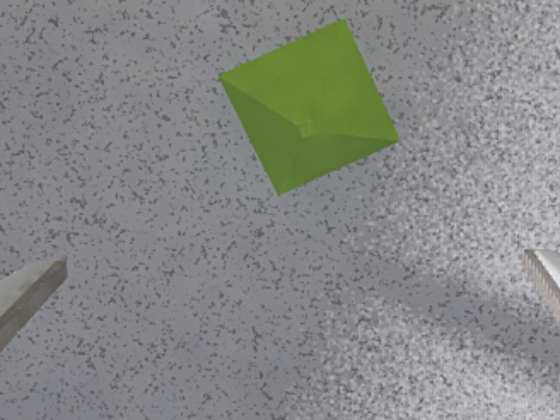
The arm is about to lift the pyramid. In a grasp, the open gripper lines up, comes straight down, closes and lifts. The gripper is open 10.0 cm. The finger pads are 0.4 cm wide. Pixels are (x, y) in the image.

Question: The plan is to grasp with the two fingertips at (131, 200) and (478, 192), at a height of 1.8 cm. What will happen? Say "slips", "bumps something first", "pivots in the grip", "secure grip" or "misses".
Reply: misses
